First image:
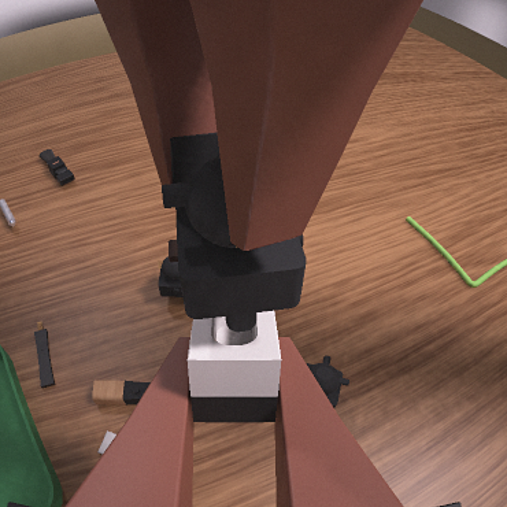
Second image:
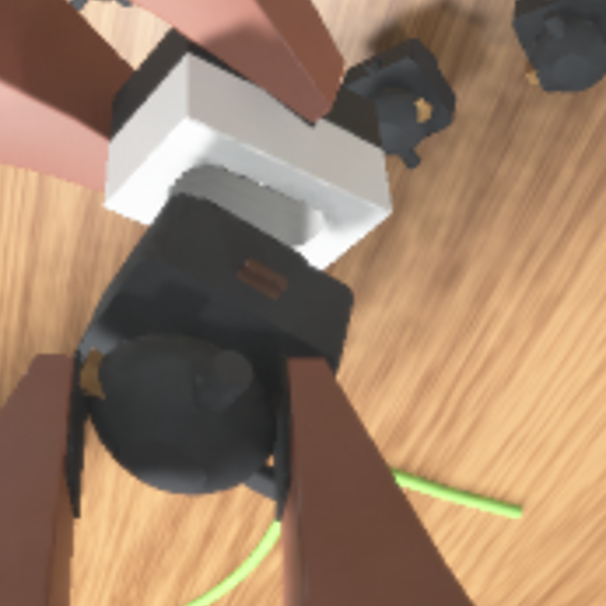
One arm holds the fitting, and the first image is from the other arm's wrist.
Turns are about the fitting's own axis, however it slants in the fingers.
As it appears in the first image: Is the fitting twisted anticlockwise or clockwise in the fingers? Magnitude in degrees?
26° clockwise
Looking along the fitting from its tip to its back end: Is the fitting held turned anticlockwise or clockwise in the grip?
anticlockwise
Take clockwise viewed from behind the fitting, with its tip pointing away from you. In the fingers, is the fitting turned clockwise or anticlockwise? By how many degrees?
26° clockwise
